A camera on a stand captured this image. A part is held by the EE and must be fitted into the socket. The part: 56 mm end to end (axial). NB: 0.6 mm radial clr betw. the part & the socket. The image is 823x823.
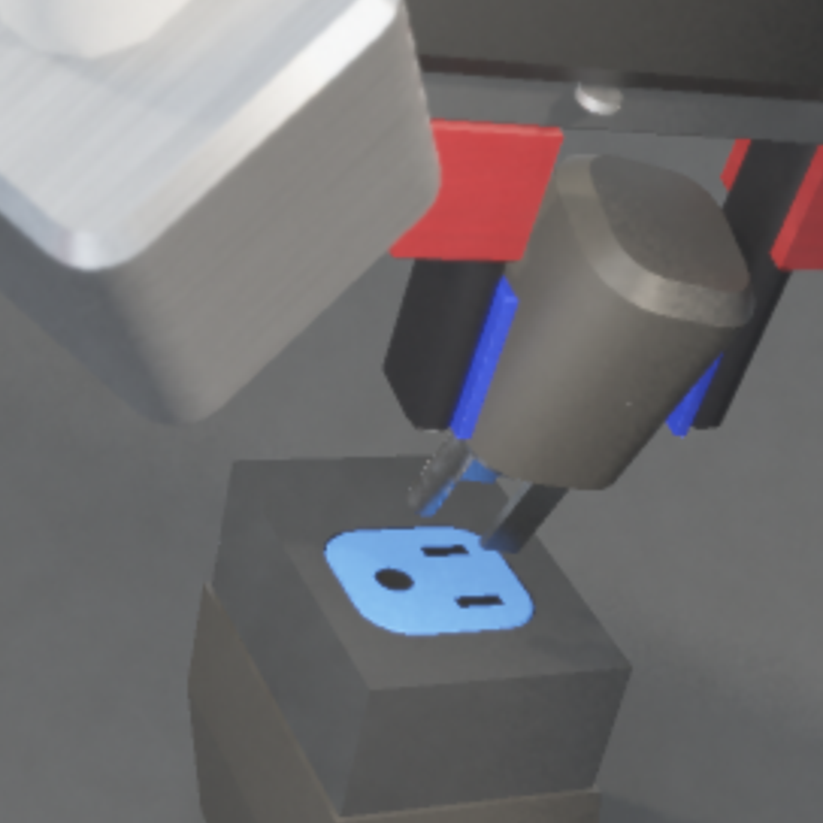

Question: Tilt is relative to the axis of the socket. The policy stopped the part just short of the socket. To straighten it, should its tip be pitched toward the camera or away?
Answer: Its tip should be pitched toward the camera.
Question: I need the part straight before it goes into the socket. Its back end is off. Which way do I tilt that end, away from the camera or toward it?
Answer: Away from the camera.
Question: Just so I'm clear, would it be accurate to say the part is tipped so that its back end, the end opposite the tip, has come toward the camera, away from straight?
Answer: Yes
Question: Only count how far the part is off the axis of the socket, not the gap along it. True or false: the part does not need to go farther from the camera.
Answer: False
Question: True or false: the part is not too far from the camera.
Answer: True
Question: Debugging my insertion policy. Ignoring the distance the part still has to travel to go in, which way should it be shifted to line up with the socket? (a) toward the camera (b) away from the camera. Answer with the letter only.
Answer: b
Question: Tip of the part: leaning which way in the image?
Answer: Left
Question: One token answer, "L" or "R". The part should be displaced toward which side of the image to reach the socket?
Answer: L
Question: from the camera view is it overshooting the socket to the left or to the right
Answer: to the right
